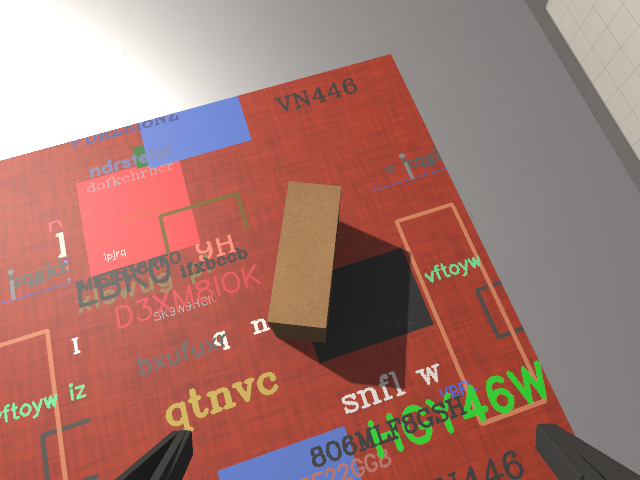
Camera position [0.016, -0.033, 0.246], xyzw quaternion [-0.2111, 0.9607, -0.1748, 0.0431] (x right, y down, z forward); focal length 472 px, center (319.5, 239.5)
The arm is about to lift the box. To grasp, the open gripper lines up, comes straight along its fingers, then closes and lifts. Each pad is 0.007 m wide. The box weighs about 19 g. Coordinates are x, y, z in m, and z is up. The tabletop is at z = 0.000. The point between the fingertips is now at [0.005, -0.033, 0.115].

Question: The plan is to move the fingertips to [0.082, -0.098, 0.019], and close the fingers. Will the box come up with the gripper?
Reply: Yes

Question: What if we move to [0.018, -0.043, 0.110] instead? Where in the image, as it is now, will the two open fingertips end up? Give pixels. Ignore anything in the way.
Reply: [174, 380] and [490, 374]

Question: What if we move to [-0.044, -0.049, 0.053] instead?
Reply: [371, 451] and [607, 446]

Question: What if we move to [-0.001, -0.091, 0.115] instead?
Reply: [311, 254] and [610, 249]

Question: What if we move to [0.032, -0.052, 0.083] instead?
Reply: [178, 344] and [434, 340]

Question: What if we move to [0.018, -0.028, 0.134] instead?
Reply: [105, 441] and [505, 434]
